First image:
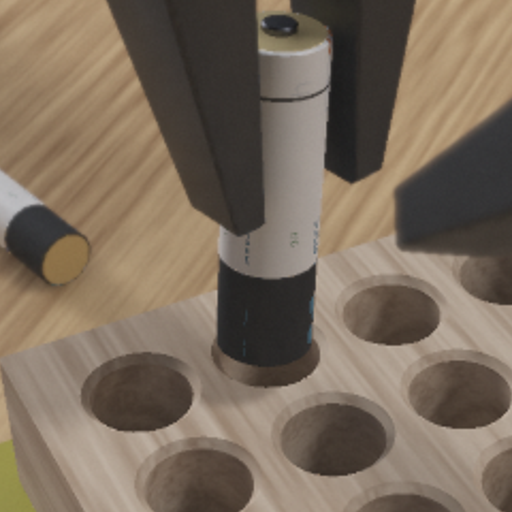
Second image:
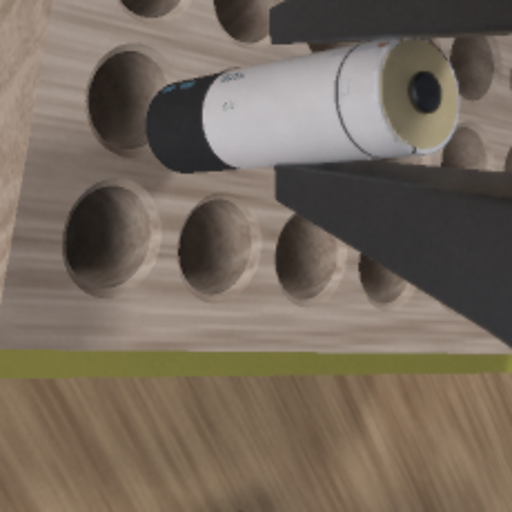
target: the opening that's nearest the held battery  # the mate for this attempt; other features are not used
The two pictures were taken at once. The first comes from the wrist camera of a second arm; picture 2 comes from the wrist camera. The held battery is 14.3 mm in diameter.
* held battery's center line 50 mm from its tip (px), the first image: (279, 30)
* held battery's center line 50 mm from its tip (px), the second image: (420, 93)
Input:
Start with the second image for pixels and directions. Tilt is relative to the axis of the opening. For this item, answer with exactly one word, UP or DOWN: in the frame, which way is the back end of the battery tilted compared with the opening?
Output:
UP
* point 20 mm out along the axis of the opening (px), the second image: (211, 102)
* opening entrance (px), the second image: (134, 100)
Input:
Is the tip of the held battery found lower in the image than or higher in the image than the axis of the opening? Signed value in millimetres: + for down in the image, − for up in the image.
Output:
3.9
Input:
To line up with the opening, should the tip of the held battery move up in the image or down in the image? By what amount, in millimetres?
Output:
up, 3.9 mm
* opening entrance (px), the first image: (269, 348)
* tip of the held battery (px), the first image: (263, 341)
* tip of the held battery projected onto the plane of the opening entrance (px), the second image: (158, 125)
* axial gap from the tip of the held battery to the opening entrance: 6.8 mm
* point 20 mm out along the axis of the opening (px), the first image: (266, 245)
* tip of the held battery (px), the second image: (183, 127)
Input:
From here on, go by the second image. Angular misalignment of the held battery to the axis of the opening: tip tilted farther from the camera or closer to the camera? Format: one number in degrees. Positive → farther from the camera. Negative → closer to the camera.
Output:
2.6
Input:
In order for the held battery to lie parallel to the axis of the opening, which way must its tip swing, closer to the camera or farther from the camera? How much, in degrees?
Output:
closer, 2.6°
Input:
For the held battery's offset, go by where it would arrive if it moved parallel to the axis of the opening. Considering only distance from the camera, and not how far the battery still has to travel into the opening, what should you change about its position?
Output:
Move it closer to the camera
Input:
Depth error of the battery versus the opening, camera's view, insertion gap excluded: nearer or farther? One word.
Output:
farther
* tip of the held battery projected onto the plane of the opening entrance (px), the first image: (265, 375)
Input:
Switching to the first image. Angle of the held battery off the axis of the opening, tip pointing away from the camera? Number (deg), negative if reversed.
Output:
-5.6
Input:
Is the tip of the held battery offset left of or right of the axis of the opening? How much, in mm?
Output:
left, 0.9 mm
